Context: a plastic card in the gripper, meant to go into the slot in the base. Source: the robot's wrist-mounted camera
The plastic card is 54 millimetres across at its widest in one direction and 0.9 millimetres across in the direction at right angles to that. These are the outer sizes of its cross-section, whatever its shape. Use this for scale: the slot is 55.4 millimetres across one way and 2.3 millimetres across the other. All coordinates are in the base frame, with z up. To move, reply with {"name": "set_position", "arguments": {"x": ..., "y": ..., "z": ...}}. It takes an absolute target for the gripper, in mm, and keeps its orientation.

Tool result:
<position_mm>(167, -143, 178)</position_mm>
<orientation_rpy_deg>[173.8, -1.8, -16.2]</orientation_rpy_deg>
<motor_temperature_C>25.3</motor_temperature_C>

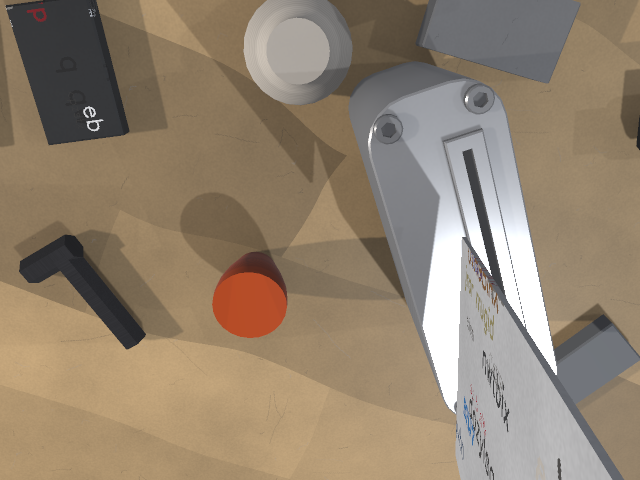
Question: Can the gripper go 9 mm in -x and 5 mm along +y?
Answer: {"name": "set_position", "arguments": {"x": 158, "y": -138, "z": 178}}
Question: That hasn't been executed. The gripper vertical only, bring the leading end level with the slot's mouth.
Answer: {"name": "set_position", "arguments": {"x": 167, "y": -143, "z": 167}}
